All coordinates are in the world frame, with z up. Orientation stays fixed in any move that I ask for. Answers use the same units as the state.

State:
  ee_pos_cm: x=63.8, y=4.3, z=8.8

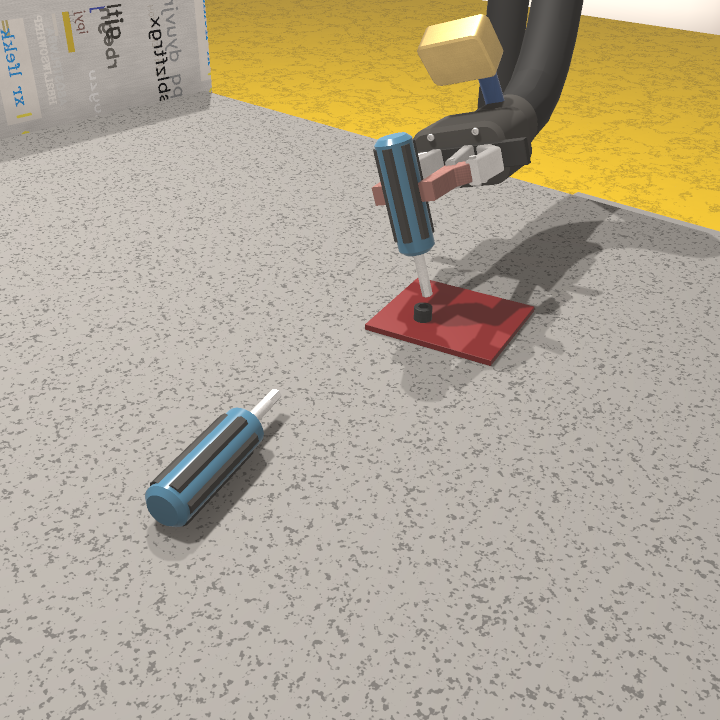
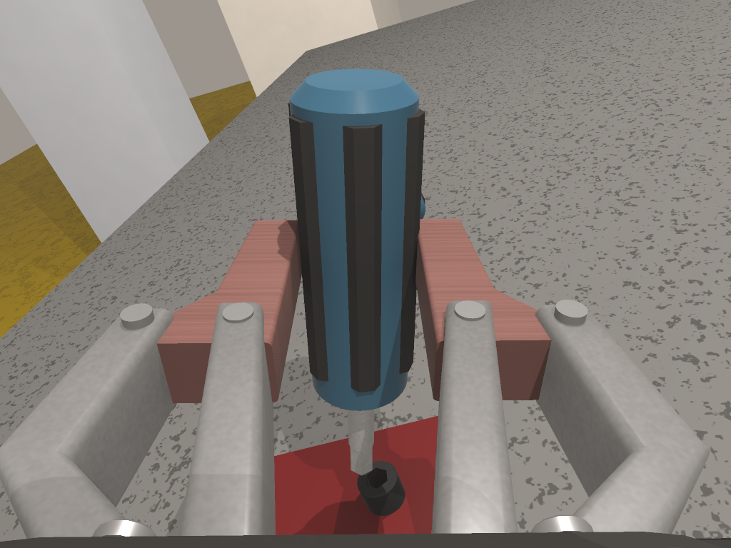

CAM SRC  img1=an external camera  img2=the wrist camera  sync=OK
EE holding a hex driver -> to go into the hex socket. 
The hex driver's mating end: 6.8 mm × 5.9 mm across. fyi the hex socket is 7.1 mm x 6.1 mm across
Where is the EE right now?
x=63.8, y=4.3, z=8.8
